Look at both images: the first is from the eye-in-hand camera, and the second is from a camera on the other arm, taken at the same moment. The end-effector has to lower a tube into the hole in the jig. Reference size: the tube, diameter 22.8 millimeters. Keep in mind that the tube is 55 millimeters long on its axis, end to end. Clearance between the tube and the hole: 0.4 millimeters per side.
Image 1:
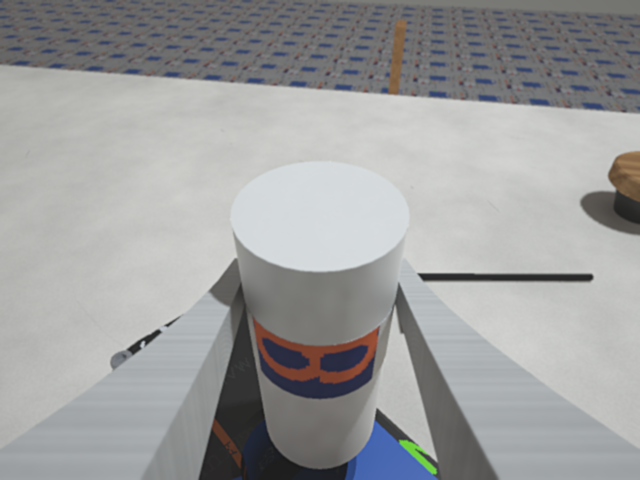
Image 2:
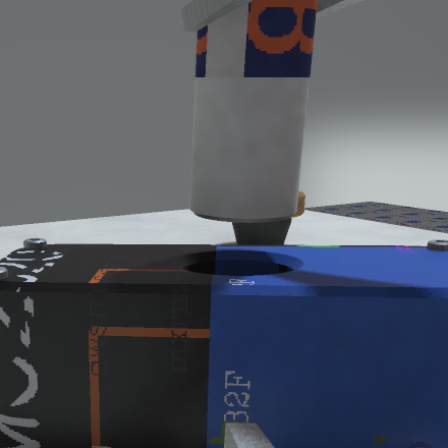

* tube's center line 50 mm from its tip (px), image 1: (320, 237)
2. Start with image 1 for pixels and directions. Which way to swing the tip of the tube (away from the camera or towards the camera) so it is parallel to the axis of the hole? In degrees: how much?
towards, 2 deg
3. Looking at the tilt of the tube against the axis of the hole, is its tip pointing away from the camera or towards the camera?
away
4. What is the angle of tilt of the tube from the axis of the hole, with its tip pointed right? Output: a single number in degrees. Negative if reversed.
0
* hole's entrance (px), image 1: (294, 454)
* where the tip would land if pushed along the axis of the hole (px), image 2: (240, 255)
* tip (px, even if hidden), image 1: (320, 414)
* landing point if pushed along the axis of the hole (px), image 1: (319, 434)
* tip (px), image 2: (242, 214)
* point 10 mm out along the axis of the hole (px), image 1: (292, 432)
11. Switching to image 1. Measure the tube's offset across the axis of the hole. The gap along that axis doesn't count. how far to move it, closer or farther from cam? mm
closer, 4.1 mm
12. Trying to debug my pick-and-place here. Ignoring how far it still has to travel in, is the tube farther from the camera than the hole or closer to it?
Farther
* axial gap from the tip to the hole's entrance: 9.0 mm
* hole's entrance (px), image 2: (237, 262)
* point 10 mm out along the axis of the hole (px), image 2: (239, 214)
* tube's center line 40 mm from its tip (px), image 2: (256, 8)
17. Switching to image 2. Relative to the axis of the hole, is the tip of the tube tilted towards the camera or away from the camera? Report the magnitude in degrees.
away, 2 deg
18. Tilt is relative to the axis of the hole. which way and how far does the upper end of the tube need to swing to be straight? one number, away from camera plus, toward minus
+2°
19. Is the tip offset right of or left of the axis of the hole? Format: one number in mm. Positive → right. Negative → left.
0.5
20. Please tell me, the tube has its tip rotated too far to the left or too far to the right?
Too far to the left.
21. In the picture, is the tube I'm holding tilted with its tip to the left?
Yes
